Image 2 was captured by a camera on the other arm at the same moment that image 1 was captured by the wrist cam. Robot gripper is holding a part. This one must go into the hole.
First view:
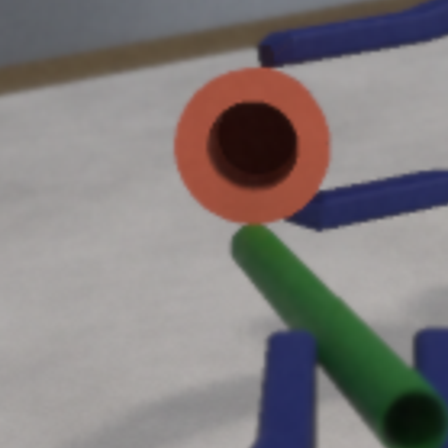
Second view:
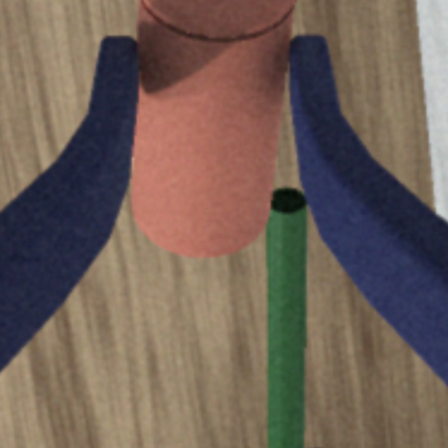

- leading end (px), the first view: x=253, y=247
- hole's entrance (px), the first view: x=252, y=146
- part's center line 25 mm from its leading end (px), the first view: x=294, y=291
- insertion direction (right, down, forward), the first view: [-0.06, -0.11, 0.99]
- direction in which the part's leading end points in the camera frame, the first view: [-0.21, -0.16, 0.96]
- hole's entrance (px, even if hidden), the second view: x=201, y=203
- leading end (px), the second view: x=287, y=200
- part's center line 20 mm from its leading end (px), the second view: x=286, y=330
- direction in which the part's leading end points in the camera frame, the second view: [-0.02, -0.87, -0.49]
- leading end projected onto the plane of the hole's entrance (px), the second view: x=287, y=196
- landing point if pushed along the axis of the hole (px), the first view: x=253, y=246
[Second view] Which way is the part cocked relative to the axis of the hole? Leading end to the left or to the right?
left
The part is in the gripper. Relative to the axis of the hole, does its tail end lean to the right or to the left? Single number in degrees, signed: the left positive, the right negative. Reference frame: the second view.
-5
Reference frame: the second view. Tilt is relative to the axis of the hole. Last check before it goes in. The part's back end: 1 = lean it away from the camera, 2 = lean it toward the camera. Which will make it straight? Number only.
1
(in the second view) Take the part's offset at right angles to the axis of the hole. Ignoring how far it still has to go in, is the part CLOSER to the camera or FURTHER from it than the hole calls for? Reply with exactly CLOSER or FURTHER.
FURTHER
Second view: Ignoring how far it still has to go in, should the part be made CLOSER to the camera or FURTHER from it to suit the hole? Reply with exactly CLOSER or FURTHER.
CLOSER
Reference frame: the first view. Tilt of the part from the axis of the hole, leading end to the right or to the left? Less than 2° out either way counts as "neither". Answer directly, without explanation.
left
